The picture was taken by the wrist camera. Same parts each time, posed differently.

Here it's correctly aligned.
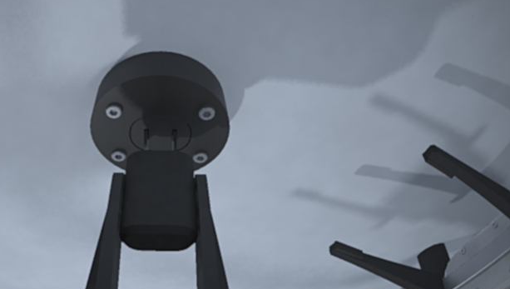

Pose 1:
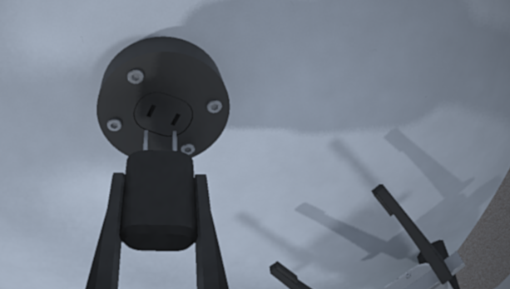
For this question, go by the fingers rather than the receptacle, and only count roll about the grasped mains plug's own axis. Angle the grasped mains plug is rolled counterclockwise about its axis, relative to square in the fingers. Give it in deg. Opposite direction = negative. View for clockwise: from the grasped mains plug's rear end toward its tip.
0

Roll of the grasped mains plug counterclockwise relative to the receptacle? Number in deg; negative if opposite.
23

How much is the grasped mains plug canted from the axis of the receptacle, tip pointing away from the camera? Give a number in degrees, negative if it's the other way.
-7

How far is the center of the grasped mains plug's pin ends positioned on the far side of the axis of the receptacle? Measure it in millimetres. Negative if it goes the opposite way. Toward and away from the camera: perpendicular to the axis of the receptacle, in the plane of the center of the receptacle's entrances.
3.3

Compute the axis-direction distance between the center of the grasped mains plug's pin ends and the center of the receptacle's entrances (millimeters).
11.2 mm

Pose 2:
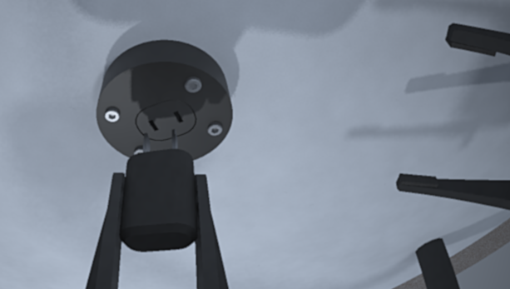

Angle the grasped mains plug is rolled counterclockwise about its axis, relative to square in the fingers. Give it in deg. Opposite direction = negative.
12

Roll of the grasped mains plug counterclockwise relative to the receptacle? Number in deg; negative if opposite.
-14

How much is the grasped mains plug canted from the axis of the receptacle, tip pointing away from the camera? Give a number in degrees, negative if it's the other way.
0

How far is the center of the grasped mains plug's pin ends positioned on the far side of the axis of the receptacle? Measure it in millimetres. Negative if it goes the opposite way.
2.5

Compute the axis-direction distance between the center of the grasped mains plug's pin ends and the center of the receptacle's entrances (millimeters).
6.9 mm

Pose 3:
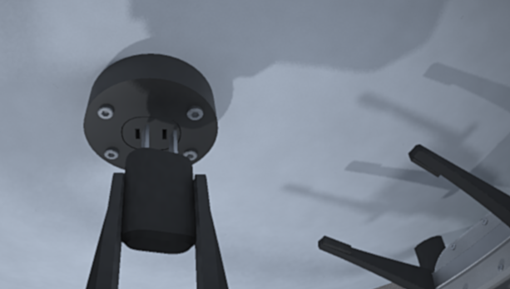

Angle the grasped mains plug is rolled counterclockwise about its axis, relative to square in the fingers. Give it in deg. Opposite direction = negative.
-18

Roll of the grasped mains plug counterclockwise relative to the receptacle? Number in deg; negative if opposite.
-18

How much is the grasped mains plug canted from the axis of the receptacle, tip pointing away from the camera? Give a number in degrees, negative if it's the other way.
-5

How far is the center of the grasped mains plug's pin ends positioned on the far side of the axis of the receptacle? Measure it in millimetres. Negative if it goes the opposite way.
-6.8

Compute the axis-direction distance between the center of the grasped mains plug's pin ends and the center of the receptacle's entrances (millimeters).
4.5 mm

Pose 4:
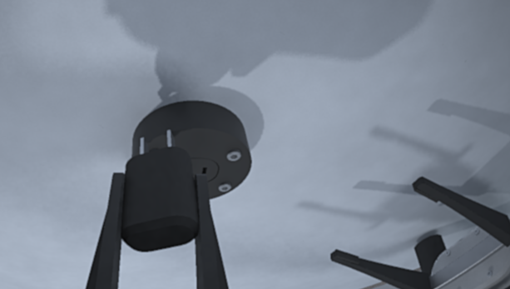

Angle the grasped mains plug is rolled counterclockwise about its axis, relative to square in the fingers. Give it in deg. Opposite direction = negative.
20

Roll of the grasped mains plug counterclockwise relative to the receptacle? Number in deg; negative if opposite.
20

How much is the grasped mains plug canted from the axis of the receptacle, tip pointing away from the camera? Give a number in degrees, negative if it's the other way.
8

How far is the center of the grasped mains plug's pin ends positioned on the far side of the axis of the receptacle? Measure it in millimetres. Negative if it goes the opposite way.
-28.4

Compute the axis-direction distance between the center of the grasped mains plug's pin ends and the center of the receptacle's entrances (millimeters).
1.2 mm

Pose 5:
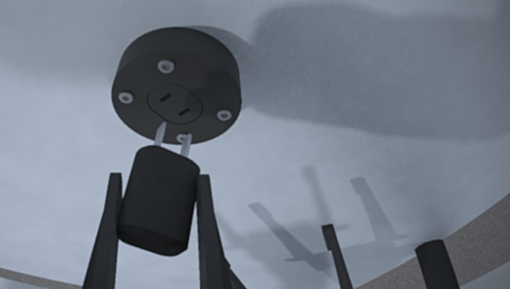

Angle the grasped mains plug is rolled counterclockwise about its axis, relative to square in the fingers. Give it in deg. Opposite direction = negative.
-23

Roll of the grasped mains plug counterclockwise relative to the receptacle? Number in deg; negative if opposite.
19

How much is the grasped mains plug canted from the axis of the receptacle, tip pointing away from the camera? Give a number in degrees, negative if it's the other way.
-2

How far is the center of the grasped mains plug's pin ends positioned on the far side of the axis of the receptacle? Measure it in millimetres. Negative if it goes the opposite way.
-1.4

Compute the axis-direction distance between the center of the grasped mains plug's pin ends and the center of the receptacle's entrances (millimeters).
18.2 mm
